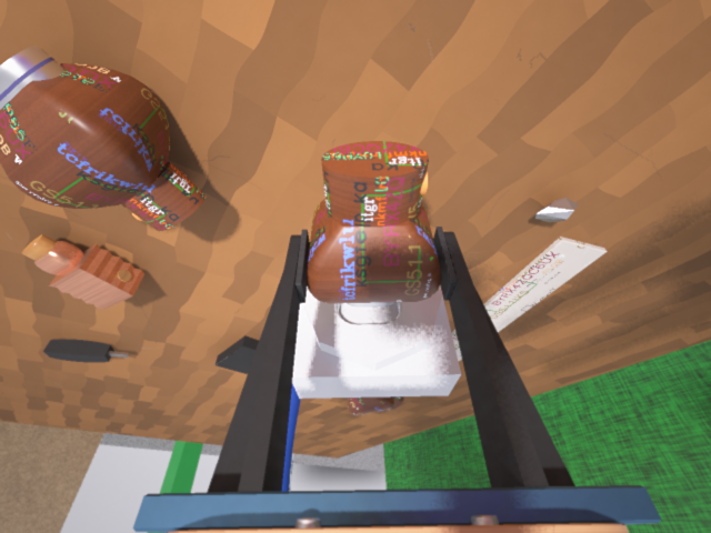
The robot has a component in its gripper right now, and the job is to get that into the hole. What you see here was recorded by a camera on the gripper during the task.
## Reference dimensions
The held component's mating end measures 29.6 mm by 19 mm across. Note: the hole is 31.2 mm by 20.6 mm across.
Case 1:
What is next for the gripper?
It's lined up and straight, so guide it straight in.

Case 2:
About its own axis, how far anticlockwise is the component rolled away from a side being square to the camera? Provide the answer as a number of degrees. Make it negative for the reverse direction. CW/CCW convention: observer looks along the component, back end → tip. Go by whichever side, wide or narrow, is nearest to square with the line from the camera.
5
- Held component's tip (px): [369, 290]
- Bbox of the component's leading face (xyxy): [340, 275, 399, 307]
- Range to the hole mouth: 16.4 cm
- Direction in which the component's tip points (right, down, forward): [0.02, 0.66, 0.75]
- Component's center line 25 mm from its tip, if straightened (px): [371, 255]
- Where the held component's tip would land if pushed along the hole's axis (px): [369, 304]
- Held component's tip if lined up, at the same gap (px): [369, 290]
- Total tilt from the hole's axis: 0 degrees
